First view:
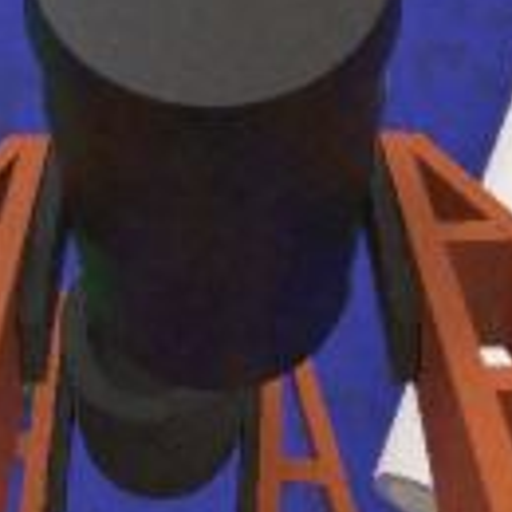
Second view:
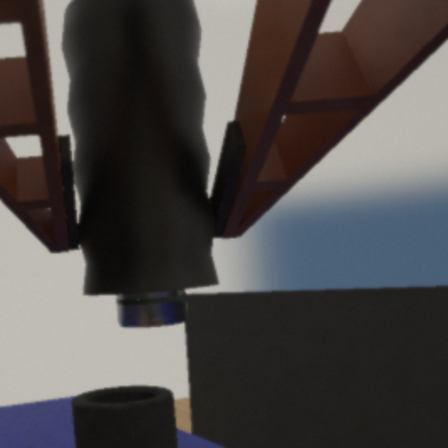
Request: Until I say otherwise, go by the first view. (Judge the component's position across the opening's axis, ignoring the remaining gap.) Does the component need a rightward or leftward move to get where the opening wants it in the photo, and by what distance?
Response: Leftward, 6.2 mm
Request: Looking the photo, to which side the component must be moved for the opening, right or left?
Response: Left
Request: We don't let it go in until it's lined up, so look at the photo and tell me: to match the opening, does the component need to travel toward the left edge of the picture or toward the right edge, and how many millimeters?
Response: Toward the left edge, 6.2 mm
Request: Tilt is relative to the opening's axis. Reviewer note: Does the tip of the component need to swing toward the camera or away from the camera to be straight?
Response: The tip needs to swing 2° toward the camera.
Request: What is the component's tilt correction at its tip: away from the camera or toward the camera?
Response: The tip needs 2° toward the camera.
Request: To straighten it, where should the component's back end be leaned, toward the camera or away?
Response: It should be leaned away from the camera.
